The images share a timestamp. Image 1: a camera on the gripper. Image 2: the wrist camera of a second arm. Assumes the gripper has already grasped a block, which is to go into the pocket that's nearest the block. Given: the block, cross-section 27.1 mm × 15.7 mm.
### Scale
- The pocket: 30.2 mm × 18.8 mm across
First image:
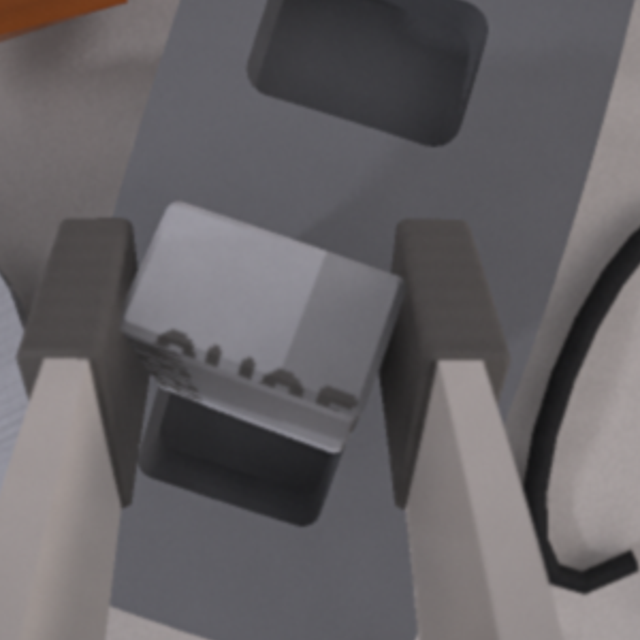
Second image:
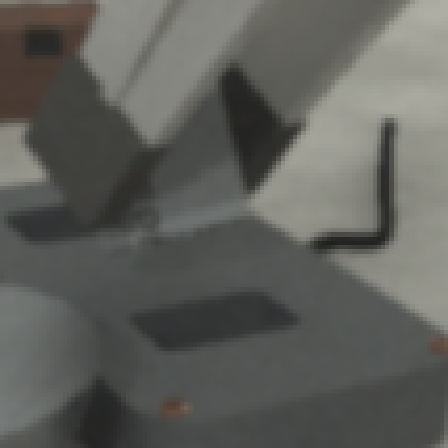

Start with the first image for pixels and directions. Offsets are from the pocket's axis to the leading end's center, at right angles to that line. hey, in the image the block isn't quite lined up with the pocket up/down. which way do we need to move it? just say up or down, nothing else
down

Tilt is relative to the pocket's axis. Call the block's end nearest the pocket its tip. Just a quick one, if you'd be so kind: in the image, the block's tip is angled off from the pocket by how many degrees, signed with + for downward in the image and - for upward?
+24°

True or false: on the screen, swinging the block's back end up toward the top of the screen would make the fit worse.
True

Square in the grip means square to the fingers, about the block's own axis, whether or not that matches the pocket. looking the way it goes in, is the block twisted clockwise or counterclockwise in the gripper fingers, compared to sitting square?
clockwise

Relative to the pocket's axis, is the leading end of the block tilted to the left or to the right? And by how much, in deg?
3 deg left

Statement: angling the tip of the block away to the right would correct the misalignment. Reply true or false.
true

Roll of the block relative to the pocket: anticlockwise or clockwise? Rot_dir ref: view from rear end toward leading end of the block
Clockwise

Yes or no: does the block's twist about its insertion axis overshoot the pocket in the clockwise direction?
Yes
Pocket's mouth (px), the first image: [240, 449]
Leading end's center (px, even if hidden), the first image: [267, 369]
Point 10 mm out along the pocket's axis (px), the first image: [233, 468]
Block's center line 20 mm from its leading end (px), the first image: [263, 328]
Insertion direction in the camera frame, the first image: [0.09, -0.11, 0.99]
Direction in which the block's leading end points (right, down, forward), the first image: [0.03, 0.31, 0.95]
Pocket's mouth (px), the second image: [215, 319]
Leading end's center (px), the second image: [178, 238]
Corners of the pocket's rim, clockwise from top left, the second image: [122, 315], [257, 288], [307, 323], [167, 354]
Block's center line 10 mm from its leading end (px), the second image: [166, 189]
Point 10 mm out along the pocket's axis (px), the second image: [216, 270]
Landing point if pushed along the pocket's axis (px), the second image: [178, 290]
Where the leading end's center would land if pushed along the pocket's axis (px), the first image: [272, 355]

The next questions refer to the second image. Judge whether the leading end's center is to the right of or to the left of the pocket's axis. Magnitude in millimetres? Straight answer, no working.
7.3 mm left

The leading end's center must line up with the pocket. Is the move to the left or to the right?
Right
